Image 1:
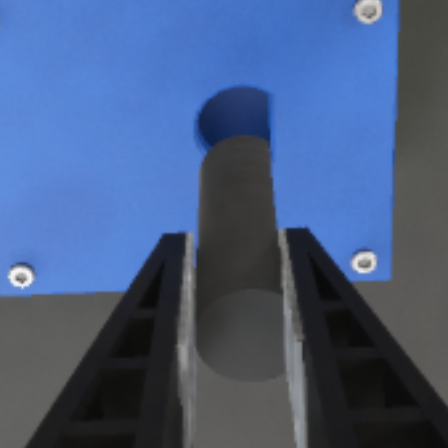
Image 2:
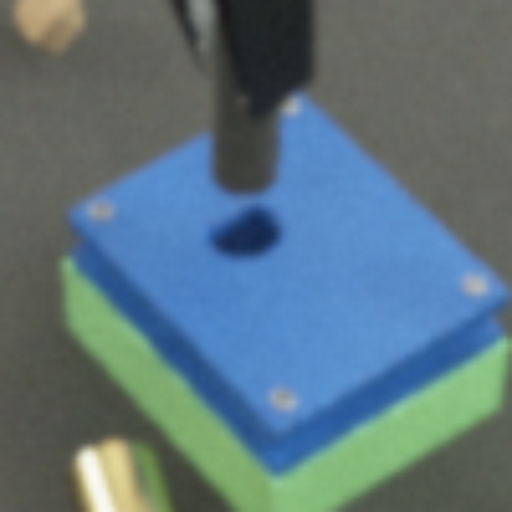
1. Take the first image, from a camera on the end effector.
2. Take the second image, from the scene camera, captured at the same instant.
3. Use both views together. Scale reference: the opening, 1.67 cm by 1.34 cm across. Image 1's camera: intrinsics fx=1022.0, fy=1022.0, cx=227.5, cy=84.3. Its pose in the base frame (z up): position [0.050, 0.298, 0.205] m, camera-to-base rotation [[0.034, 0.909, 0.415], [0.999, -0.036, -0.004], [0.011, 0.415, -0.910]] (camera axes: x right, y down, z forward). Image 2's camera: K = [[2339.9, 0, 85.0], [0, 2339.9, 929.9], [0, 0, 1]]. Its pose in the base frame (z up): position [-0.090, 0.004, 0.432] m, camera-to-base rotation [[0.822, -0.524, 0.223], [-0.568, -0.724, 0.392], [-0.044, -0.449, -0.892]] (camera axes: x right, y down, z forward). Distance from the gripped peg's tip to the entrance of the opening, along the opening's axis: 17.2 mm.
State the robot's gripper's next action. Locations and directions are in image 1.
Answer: It's lined up and straight, so slide it straight in.
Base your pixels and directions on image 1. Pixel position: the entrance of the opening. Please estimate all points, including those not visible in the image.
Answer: (242, 129)
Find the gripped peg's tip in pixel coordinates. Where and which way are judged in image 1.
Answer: (244, 175)
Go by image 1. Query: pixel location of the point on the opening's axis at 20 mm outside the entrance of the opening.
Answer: (245, 184)
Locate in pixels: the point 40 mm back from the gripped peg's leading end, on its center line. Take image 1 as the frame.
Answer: (251, 327)
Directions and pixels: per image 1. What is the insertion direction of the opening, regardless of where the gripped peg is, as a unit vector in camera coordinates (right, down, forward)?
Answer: [-0.01, -0.42, 0.91]
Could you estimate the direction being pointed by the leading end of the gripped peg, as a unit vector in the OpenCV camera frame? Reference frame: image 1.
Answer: [-0.01, -0.42, 0.91]
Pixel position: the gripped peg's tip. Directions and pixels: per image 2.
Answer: (244, 171)
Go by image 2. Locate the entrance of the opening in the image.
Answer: (243, 228)
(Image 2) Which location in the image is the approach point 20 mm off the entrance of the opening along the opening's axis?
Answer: (245, 161)
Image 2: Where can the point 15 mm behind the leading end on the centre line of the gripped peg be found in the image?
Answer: (246, 118)
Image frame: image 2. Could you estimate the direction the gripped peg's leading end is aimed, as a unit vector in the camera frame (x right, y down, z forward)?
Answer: [0.04, 0.45, 0.89]
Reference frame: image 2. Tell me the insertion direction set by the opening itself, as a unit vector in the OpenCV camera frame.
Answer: [0.04, 0.45, 0.89]
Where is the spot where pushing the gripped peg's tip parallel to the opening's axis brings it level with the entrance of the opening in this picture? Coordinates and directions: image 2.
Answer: (243, 229)
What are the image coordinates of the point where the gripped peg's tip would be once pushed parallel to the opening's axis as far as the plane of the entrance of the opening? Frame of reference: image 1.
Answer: (241, 128)
